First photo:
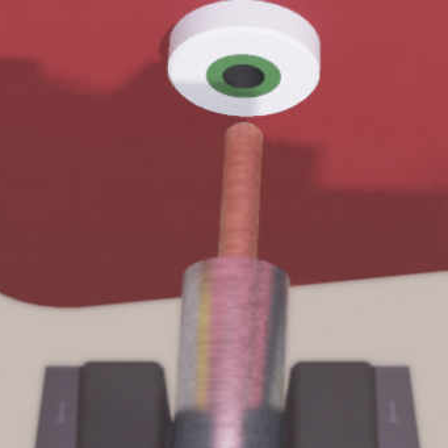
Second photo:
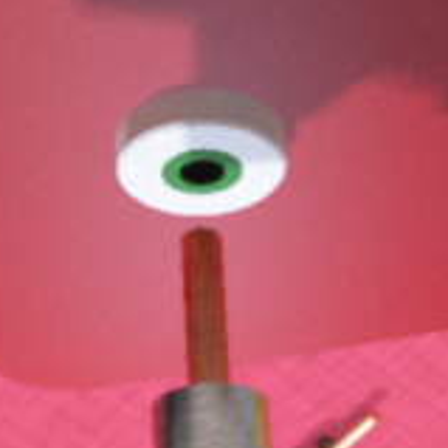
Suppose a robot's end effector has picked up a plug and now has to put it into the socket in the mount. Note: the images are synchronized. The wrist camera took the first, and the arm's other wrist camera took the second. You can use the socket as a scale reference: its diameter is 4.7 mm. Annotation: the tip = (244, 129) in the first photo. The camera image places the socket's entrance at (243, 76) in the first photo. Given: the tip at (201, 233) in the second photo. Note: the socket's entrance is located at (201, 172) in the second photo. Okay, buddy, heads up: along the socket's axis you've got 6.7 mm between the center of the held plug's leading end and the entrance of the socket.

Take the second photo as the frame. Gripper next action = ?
It's lined up and straight, so push it straight in.
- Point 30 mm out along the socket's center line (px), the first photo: (233, 329)
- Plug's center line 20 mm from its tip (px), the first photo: (235, 298)
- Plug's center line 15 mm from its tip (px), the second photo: (208, 376)
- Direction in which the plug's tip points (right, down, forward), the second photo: [-0.05, -0.96, 0.27]
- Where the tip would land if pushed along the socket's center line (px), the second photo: (198, 172)
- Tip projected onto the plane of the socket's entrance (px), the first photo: (246, 76)
